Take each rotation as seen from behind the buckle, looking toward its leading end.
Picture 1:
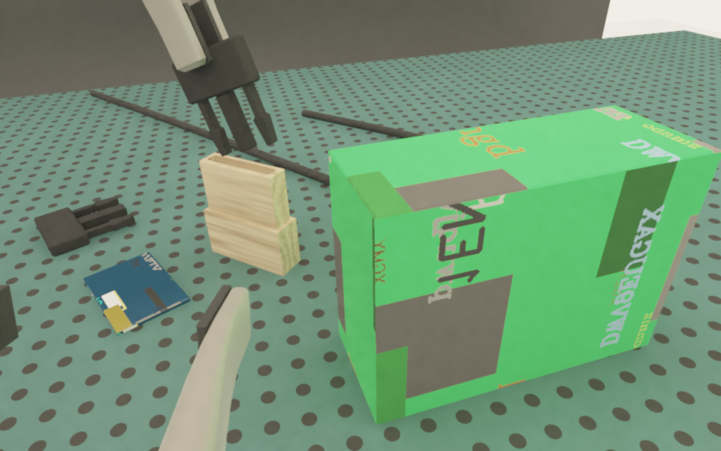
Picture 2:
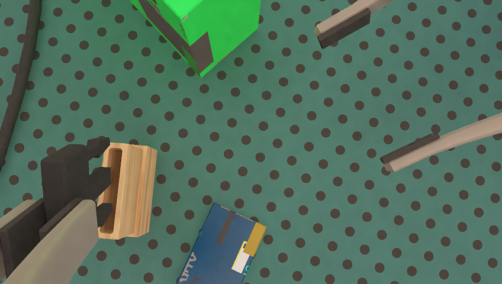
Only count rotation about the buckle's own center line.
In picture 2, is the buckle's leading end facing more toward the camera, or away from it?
Away
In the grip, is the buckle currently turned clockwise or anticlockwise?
Clockwise
